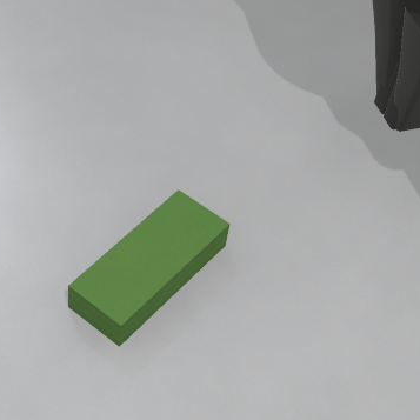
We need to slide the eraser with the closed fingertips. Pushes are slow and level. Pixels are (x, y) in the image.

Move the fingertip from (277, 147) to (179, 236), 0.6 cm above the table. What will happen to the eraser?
It slides along with almost no turn.
